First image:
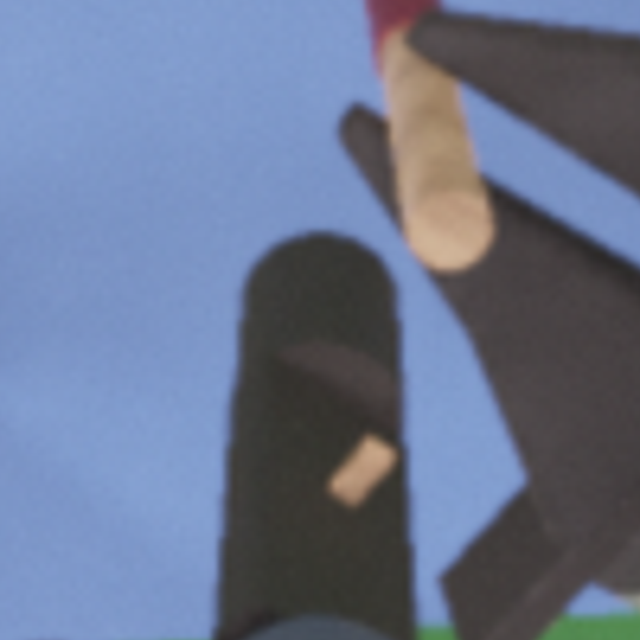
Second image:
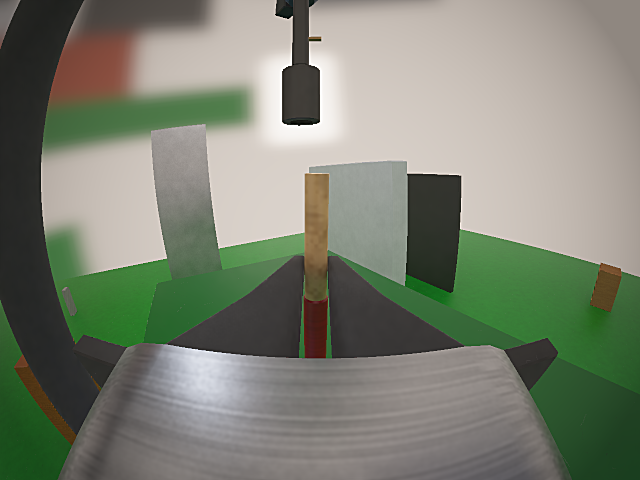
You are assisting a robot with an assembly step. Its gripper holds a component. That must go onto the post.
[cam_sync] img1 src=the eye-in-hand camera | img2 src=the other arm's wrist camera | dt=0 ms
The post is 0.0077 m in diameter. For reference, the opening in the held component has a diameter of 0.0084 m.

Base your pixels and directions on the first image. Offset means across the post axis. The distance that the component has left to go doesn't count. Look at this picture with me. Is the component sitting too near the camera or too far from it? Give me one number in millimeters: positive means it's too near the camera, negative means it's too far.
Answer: +4 mm
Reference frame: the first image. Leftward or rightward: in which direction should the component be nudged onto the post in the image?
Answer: Rightward
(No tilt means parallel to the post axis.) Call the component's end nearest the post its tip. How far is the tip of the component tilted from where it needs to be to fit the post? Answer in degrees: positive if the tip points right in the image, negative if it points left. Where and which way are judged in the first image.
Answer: +2°
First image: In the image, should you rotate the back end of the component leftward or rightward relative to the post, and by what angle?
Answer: Rightward, 2°
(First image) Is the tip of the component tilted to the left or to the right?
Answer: The tip is tilted to the right.
